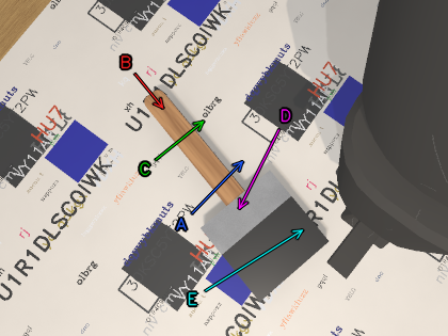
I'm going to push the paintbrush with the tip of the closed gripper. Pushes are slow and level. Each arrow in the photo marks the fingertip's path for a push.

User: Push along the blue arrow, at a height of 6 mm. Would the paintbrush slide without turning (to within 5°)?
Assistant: No.
